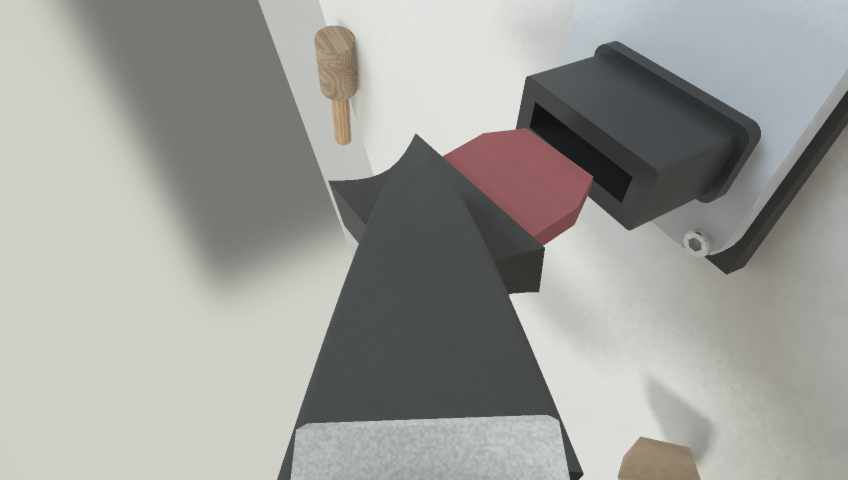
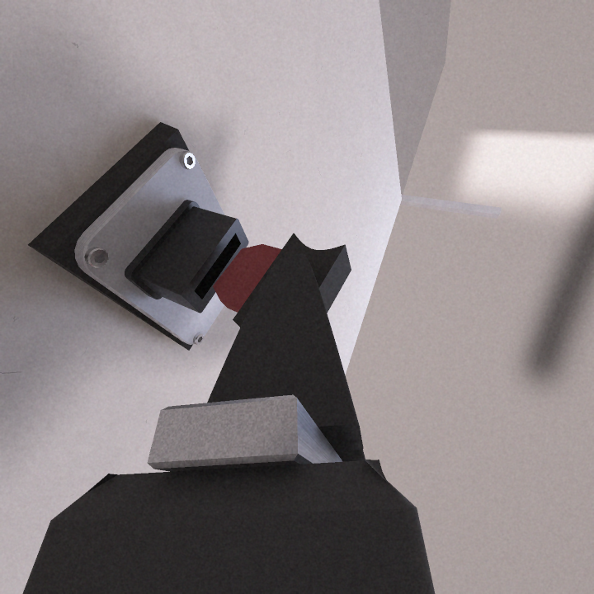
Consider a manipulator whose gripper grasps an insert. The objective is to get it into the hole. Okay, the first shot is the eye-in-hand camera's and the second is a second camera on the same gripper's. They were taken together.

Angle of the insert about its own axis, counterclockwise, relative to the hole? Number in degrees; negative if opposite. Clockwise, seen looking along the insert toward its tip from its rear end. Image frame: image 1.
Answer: 0
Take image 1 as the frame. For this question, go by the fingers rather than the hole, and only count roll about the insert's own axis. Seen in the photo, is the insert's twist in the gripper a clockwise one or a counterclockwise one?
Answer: It's a counterclockwise twist.
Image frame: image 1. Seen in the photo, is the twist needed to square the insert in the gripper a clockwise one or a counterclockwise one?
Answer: It's a clockwise twist.
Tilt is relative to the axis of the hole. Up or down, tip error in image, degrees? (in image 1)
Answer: Up 9°
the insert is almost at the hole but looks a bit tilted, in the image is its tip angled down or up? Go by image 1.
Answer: its tip is angled up.
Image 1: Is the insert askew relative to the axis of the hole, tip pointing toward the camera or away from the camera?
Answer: Toward
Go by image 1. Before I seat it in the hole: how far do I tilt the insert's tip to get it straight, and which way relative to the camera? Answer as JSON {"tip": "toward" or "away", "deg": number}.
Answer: {"tip": "away", "deg": 4}
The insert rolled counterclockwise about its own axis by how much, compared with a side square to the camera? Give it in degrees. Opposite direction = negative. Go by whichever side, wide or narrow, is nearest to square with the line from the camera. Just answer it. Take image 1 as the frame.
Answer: 35
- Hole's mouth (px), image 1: (576, 149)
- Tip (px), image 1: (557, 157)
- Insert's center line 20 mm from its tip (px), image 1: (481, 204)
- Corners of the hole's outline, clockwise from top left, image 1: (535, 101), (632, 177), (621, 203), (529, 127)
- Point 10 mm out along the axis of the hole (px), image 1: (539, 163)
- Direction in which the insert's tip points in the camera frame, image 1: [0.82, -0.50, 0.27]
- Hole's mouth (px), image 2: (219, 265)
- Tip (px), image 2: (229, 269)
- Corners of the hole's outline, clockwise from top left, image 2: (235, 233), (241, 243), (202, 299), (194, 290)
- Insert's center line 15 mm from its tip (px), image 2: (258, 279)
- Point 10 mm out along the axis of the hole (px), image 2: (239, 272)
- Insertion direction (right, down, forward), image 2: [-0.89, -0.32, 0.32]
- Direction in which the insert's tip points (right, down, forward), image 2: [-0.82, -0.29, 0.48]
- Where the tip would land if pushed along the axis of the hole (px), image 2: (219, 265)
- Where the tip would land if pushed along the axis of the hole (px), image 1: (576, 150)
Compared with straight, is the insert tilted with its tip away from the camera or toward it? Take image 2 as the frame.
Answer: It's tilted with its tip away from the camera.
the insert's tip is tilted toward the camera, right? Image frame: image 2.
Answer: no
